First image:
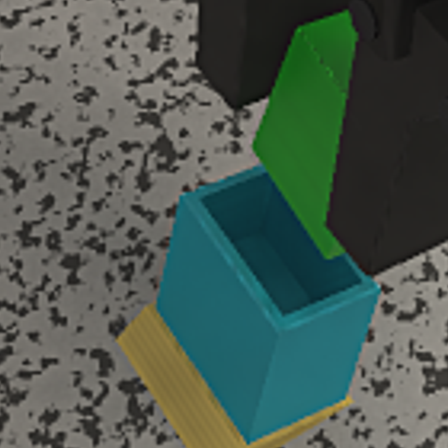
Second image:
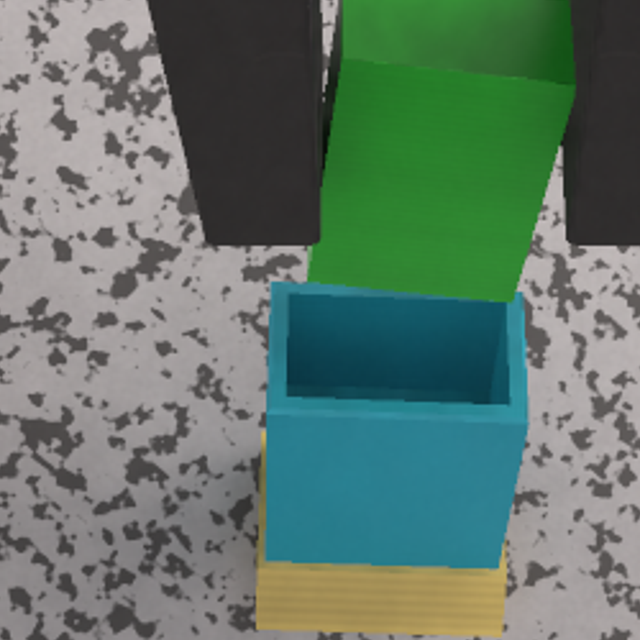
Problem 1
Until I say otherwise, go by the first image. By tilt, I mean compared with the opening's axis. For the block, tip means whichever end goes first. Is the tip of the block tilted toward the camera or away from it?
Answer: away
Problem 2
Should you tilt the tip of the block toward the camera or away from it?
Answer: toward
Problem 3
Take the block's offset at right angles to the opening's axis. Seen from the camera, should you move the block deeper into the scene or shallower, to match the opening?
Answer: Shallower
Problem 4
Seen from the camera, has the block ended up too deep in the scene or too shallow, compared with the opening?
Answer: Too deep
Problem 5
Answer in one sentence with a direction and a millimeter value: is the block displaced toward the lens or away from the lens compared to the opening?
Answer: It is displaced 2 mm away from the lens.
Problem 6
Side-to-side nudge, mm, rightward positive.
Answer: -3 mm
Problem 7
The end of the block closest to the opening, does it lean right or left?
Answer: It leans left.
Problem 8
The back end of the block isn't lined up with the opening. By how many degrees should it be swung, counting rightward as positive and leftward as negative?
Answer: -5°
